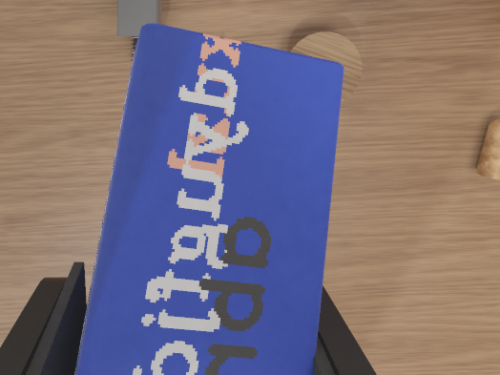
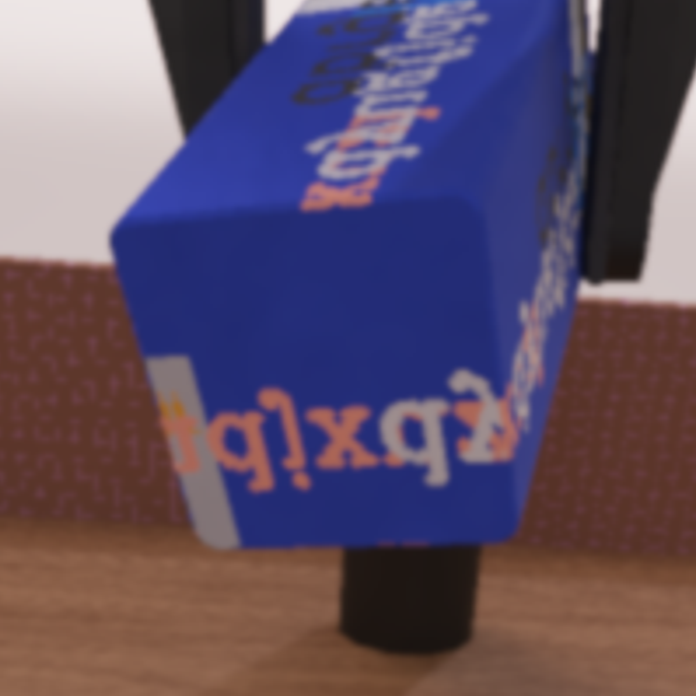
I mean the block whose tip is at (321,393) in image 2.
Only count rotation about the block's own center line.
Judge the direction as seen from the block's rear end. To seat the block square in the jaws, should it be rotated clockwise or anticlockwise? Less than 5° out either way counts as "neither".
Anticlockwise
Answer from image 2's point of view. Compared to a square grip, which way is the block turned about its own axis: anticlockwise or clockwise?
Anticlockwise
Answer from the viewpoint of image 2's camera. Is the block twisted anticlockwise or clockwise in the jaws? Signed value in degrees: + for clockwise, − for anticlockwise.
-10.2
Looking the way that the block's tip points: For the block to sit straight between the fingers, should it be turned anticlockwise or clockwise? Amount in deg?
Anticlockwise, 10.2°
